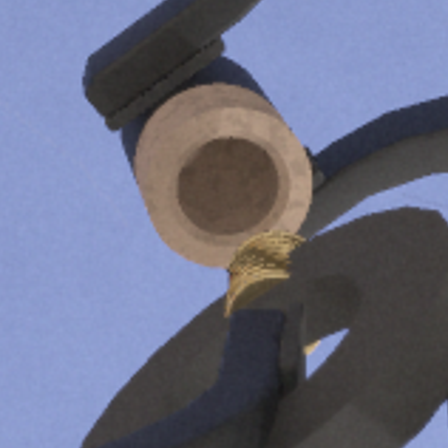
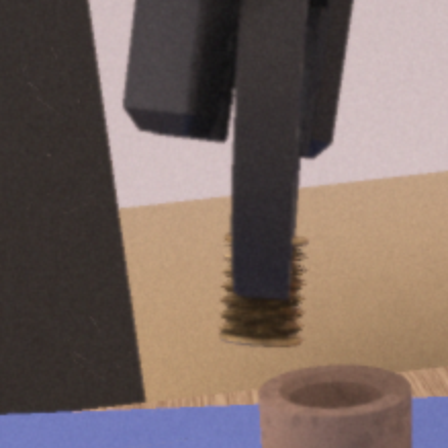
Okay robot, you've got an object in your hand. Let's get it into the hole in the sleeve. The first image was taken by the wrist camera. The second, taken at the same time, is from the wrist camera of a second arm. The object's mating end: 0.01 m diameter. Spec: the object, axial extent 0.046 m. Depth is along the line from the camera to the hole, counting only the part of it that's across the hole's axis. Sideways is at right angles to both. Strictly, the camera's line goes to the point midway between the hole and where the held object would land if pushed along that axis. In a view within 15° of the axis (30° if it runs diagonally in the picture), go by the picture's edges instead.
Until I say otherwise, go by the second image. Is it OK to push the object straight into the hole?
No. Swing the object's tail end 7° to the left and 10° toward the viewer, pivoting on its tip. Shift the object 8 mm to the right and 1 mm toward the viewer. Then guide it straight in.
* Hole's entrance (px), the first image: (229, 189)
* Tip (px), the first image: (277, 273)
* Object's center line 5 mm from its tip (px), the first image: (276, 292)
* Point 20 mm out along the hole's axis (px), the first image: (267, 258)
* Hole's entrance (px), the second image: (334, 389)
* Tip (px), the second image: (260, 341)
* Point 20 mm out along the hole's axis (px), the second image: (327, 214)
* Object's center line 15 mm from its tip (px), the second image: (268, 207)
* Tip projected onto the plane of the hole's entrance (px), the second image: (263, 388)
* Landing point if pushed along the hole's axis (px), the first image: (266, 253)
